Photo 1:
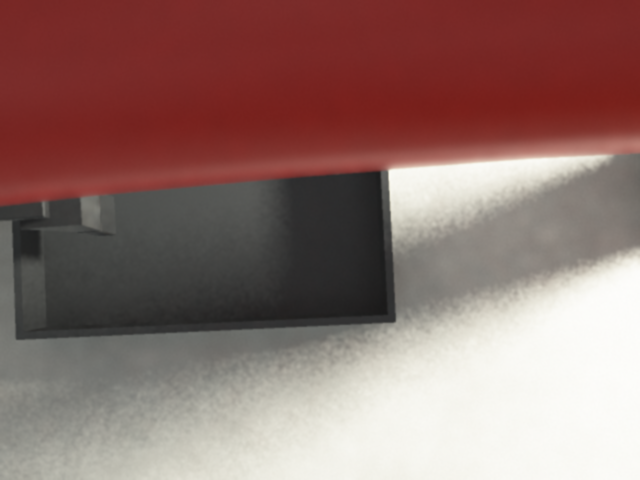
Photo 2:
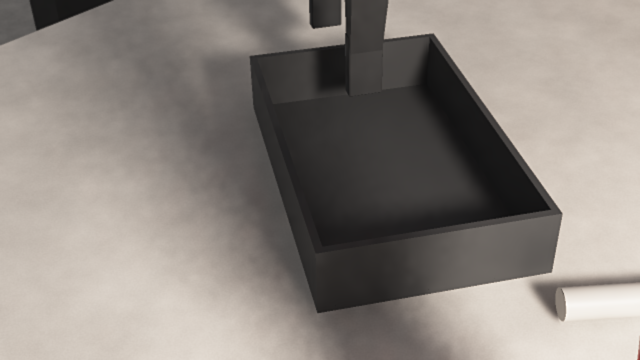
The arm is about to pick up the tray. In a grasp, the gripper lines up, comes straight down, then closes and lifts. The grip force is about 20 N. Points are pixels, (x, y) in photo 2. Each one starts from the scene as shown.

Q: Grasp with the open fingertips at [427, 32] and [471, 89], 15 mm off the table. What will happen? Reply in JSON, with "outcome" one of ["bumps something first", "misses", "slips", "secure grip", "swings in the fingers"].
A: {"outcome": "misses"}

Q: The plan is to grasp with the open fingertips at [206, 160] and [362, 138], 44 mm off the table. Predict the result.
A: The fingers miss it, and close on air.

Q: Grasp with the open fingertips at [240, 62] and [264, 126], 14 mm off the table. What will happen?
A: A finger hits the tray on the way in.
